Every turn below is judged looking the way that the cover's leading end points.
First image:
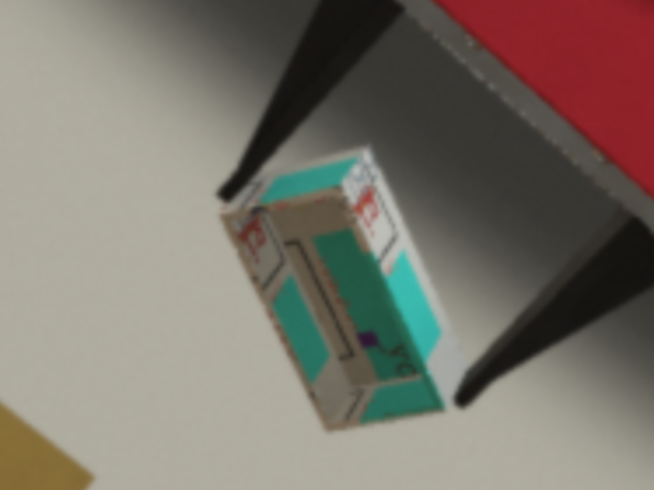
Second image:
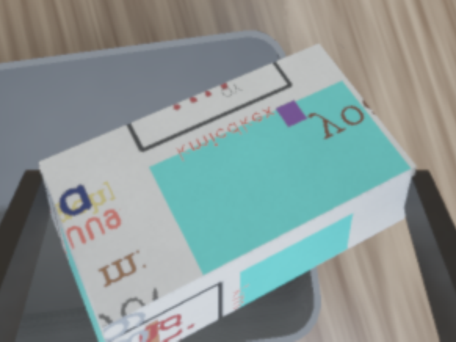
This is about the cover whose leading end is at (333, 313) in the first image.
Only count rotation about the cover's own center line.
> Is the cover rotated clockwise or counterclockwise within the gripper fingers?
counterclockwise

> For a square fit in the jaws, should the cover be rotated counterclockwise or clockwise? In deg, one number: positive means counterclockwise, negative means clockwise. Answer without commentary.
-27.6
